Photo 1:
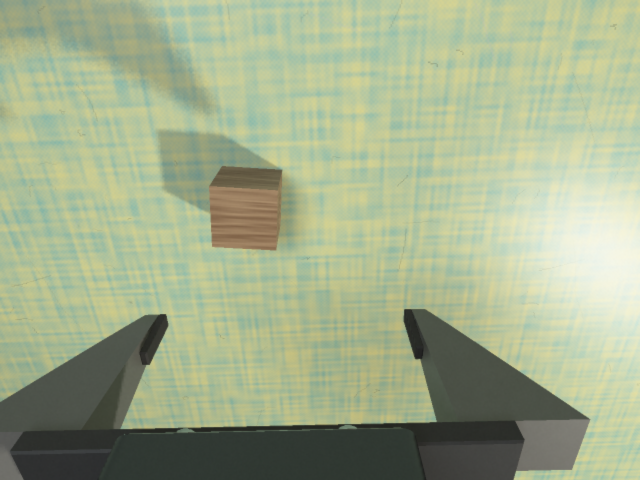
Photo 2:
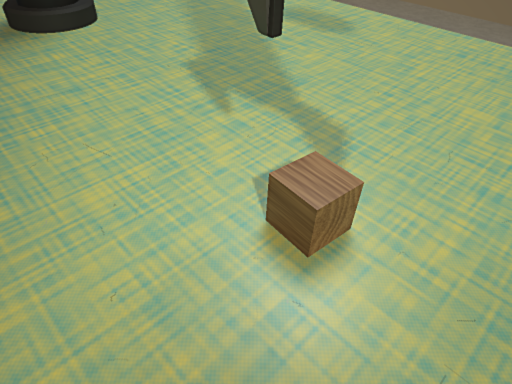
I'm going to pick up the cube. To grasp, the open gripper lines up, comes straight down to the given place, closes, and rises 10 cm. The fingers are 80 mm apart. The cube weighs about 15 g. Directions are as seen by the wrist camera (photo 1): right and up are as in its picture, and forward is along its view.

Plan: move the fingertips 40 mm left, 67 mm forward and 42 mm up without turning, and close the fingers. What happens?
It's held firmly, and lifts cleanly.

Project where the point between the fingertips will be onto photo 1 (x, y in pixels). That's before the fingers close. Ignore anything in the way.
[215, 208]
